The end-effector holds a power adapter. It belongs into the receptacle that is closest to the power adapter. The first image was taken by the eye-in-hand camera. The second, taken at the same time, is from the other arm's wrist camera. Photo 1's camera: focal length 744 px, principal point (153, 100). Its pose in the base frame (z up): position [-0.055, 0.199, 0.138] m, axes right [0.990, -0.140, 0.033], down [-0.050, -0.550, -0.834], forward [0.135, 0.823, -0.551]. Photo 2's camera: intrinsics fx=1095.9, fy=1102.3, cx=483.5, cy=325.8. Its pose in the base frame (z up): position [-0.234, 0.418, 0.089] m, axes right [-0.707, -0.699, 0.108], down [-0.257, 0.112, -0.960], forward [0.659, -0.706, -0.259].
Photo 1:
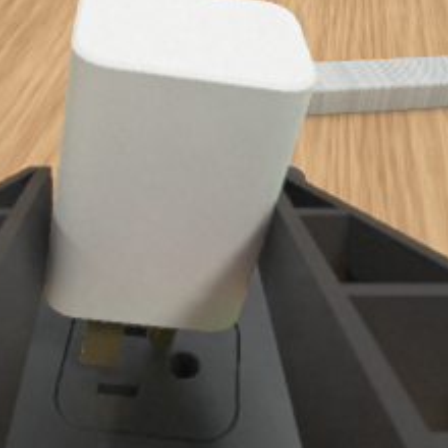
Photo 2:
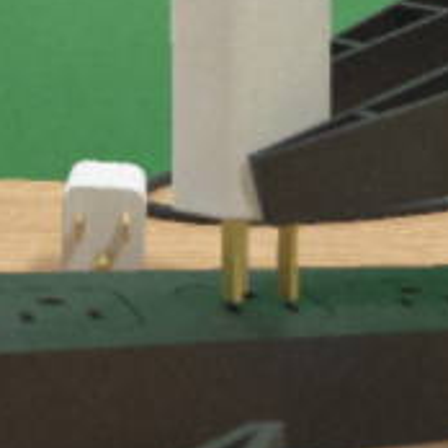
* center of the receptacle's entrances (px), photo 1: (151, 361)
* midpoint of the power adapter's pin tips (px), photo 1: (128, 335)
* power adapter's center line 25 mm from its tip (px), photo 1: (149, 236)
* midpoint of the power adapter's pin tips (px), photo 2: (248, 296)
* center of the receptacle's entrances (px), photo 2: (254, 301)
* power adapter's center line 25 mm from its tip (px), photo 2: (249, 177)
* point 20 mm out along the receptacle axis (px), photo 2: (259, 211)
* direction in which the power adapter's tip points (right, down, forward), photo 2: [-0.04, 0.99, 0.16]
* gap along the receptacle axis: 2.4 mm
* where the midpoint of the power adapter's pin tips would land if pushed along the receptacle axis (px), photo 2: (248, 307)
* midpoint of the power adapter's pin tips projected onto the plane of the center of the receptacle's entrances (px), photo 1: (128, 344)
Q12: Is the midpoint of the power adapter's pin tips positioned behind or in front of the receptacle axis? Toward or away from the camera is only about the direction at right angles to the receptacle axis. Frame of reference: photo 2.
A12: in front
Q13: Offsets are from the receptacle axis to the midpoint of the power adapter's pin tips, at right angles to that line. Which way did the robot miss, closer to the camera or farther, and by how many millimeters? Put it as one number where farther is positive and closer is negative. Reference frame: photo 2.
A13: -5.3 mm
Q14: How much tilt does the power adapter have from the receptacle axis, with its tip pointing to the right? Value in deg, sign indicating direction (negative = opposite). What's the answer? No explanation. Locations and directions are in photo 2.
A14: 3
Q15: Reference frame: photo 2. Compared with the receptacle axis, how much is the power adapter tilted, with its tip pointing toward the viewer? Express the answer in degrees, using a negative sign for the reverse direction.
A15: 6
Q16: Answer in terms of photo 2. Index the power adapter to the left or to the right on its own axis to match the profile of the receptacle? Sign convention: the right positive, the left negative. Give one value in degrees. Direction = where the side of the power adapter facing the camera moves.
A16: -6
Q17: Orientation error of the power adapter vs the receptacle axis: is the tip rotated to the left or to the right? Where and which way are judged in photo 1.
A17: left
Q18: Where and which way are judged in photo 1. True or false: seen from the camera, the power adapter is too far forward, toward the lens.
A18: False
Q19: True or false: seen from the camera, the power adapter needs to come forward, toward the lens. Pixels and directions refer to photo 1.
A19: True
